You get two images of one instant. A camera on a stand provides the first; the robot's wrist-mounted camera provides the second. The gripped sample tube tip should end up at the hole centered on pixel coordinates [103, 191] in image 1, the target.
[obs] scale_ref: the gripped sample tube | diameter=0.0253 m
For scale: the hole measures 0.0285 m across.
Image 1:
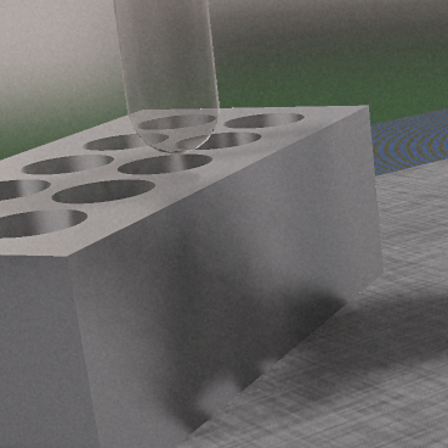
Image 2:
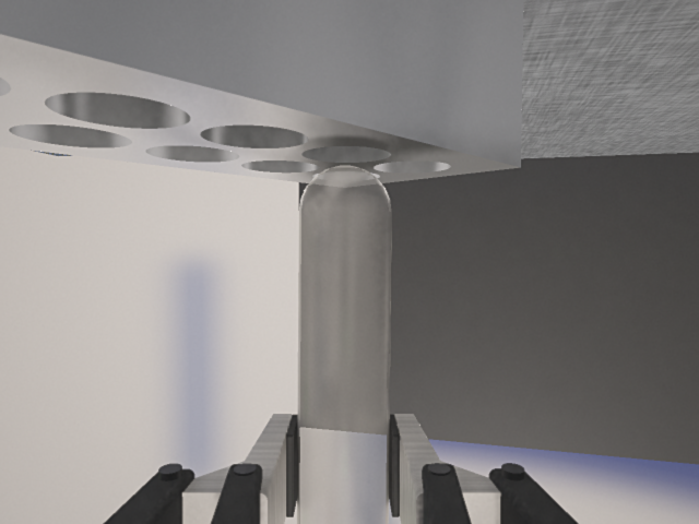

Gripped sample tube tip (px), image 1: x=178, y=152
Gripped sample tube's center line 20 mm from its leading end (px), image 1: x=170, y=80
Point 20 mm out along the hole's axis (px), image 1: x=92, y=119
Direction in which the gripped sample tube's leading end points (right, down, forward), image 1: [0.06, 0.94, 0.33]
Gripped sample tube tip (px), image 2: x=345, y=167
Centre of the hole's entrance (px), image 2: x=346, y=155
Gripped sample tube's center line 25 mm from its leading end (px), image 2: x=344, y=258
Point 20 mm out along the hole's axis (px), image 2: x=346, y=217
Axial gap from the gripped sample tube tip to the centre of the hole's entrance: 7 mm
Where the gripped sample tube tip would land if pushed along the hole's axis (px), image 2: x=345, y=139
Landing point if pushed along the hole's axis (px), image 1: x=182, y=178

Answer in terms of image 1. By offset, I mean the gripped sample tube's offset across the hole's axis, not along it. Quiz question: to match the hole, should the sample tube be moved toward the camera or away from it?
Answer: Toward it

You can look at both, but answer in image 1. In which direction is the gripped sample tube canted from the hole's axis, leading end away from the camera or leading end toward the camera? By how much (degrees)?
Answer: 1° toward

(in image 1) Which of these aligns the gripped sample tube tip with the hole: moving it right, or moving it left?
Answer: Left

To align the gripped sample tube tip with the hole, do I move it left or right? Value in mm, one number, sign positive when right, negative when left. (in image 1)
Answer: -22
